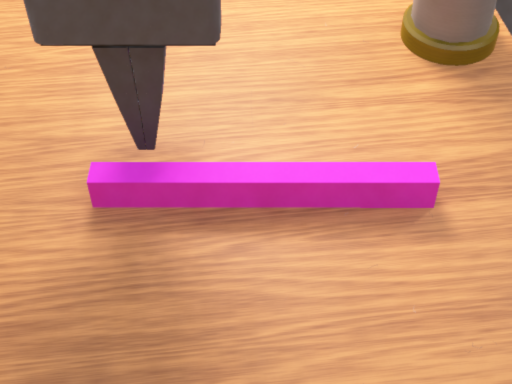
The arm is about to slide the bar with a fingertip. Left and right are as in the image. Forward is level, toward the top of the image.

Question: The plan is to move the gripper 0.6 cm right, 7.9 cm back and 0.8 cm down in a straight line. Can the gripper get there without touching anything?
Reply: No
